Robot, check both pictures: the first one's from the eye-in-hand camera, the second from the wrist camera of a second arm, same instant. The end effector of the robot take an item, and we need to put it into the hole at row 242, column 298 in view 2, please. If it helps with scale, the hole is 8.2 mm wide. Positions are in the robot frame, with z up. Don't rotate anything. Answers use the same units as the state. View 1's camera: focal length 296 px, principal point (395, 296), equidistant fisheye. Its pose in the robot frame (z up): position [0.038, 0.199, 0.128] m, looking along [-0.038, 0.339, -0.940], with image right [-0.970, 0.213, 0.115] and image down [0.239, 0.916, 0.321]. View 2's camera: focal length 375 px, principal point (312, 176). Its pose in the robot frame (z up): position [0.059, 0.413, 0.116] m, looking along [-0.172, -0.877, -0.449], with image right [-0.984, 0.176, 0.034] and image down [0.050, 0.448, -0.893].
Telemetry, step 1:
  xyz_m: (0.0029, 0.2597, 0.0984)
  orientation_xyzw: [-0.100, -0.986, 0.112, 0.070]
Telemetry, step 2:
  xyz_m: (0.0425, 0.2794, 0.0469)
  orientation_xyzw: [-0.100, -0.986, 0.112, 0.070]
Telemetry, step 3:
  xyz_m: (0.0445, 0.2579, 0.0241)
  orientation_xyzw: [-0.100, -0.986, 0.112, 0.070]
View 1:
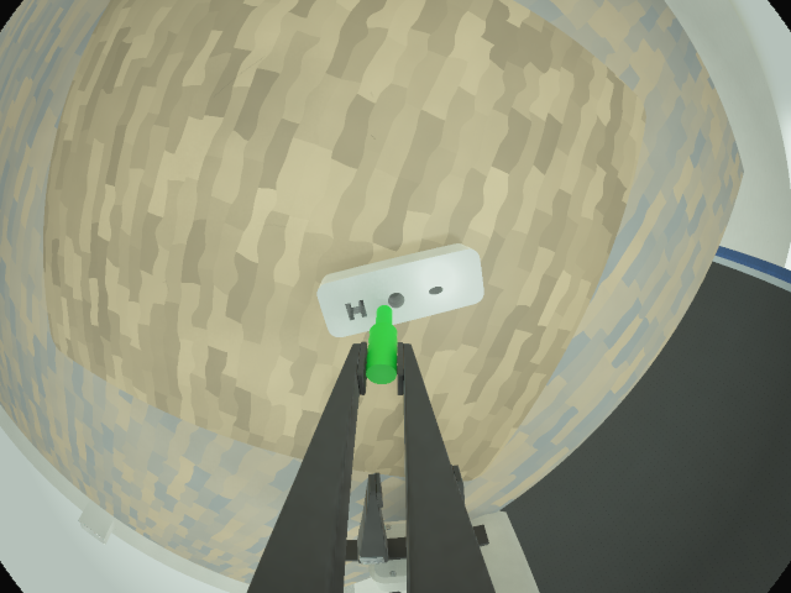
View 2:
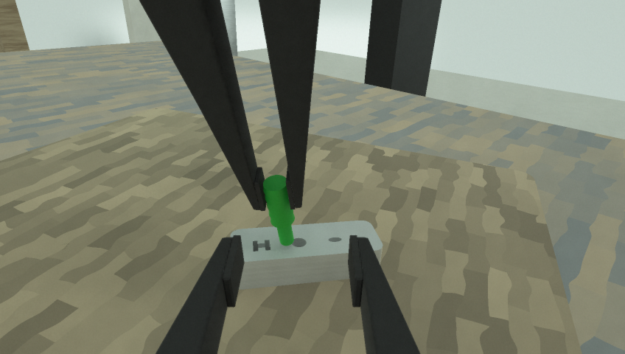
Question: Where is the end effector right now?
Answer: (0.0445, 0.2579, 0.0241)

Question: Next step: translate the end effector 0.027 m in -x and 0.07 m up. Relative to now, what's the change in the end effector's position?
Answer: (-0.0270, 0.0000, 0.0700)

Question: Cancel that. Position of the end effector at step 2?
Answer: (0.0425, 0.2794, 0.0469)

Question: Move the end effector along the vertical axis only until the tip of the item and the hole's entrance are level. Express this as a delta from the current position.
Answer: (0.0000, 0.0000, -0.0037)

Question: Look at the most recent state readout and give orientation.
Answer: [-0.100, -0.986, 0.112, 0.070]
